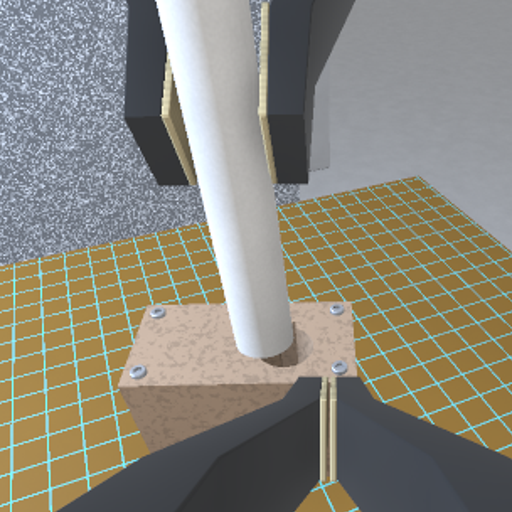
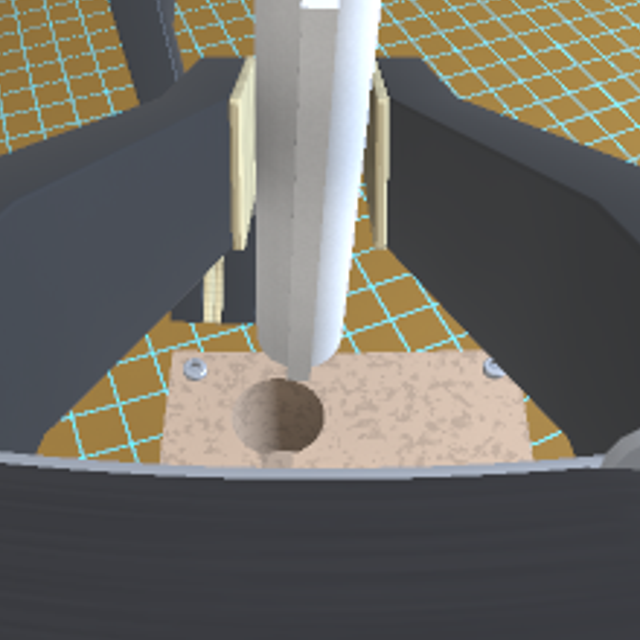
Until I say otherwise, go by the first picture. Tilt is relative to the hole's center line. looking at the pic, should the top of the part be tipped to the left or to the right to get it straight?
right
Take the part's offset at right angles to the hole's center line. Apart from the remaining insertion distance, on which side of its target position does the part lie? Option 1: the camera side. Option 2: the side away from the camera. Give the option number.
1
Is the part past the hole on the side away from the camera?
No
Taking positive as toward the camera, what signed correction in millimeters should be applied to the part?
-11.1 mm
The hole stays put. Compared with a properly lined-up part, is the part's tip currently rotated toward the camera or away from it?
The tip is rotated 5° toward the camera.
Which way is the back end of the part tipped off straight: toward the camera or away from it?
The back end is tipped away from the camera.
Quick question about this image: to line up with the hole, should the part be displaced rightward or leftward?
It should be displaced rightward.
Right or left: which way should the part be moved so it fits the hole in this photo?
right
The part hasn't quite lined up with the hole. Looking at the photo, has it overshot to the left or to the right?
It has overshot to the left.
